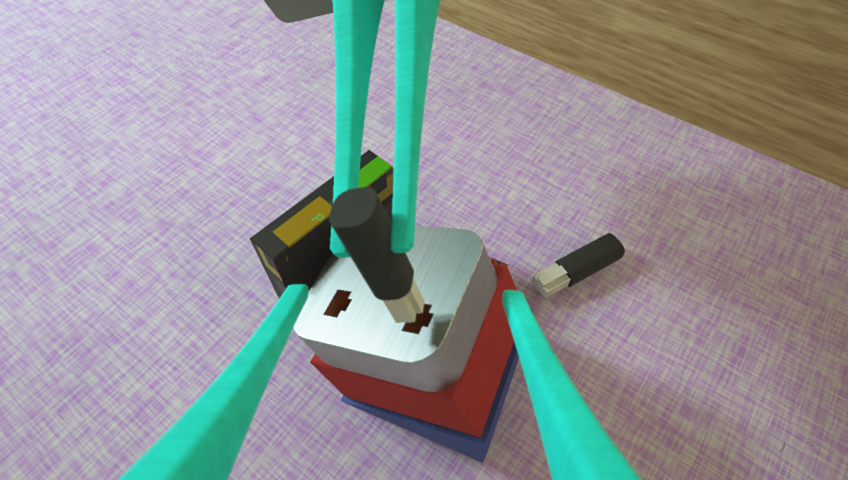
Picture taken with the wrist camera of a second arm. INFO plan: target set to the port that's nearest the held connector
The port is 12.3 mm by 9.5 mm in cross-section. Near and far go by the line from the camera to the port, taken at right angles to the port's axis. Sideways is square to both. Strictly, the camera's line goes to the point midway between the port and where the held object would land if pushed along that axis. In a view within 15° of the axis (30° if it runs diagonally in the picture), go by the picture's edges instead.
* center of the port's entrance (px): [416, 317]
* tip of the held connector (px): [408, 307]
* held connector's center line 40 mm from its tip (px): [365, 230]
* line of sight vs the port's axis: 41 degrees
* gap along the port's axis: 10.4 mm
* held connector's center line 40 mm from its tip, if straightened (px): [355, 229]
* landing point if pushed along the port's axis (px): [419, 324]

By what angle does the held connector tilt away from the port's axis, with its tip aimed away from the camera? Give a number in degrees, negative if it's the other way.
+4

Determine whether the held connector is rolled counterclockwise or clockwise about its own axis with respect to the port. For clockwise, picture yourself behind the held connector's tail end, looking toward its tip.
counterclockwise

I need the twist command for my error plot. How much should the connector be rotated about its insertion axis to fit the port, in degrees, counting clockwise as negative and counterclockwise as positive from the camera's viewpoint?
-17°

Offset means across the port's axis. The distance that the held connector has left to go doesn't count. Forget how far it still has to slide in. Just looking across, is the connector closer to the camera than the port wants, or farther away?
closer

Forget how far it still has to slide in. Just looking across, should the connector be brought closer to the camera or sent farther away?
farther away

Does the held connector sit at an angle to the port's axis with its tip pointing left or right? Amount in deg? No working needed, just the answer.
left, 3 degrees

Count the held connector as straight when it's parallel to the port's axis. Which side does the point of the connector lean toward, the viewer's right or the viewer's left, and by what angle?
The viewer's left, 3°
